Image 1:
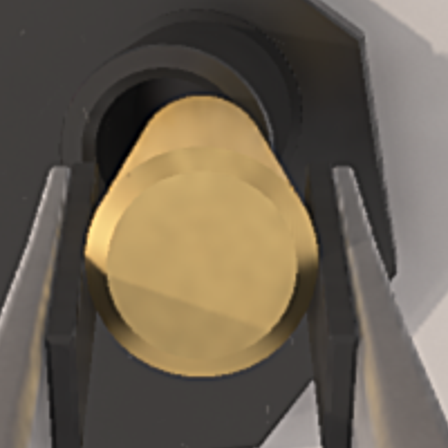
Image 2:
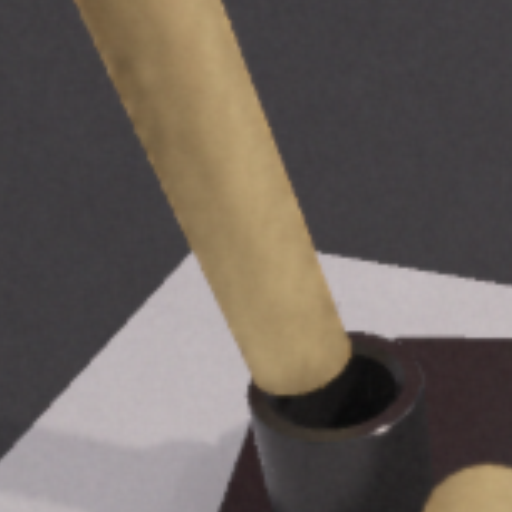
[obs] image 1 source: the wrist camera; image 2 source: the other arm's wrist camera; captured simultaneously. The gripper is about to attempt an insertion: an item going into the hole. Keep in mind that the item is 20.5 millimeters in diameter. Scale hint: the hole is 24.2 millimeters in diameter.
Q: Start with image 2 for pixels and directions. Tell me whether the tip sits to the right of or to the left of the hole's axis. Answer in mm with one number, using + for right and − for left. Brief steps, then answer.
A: Tip at [303, 365], hole at [335, 383]
Gap along the axis ≈ 3.4 mm
Pushed straight in, it lands at [306, 378]
Its miss has a component of 27.9 px left
Scale that way ≈ 5.01 px/mm
Offset = 27.9 / 5.01 = 5.6 mm
So: -5.6
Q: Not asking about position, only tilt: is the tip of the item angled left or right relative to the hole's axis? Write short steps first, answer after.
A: Tip at [303, 365]
50 mm back along its center line: [215, 157]
If it were straight, that would be at [261, 141]
The difference has a component of 48.3 px left
At about 5.92 px/mm, that's 48.3 / 5.92 = 8.2 mm
Its tail end leans asin(8.2 / 50) = 9° that way, so its tip points right
So: right
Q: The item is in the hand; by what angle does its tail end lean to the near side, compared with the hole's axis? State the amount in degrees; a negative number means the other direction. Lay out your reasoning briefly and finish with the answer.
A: If it were straight, the item would be seen about 52° from end-on
It's seen about 50° from end-on
Its tail end leans 52 - 50 = 2° to the near side, so its tip points to the far side
So: 2
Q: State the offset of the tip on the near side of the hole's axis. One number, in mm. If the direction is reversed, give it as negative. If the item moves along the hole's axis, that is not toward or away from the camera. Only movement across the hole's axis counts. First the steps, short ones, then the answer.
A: Image 2: tip at [303, 365], hole at [335, 383]
Image 1: tip at [201, 159], hole at [165, 152]
Let g be the gap along the axis, d the offset away from image 2's camera, and s the offset to the right in image 2
s ≈ -5.6 mm
In image 2 it looks 4.5 mm out along the axis: 0.77 g + 0.63 d + 0.01 s = 4.5
In image 1 it looks 5.1 mm across the axis (right is positive): 0.91 d - 0.41 s = 5.1
Solving: g = 3.4 mm, d = 3.1 mm
So: -3.1
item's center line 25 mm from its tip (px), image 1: [201, 173]
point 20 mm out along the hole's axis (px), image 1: [145, 177]
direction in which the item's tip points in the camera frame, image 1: [0.00, -0.11, 0.99]
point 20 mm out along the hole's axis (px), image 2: [321, 303]
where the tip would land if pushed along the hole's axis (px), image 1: [204, 155]
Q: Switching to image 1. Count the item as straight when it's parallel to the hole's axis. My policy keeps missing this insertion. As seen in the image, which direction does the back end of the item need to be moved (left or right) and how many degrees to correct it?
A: Left, 7 degrees
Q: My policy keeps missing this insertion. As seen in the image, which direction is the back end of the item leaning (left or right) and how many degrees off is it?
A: Right, 7 degrees
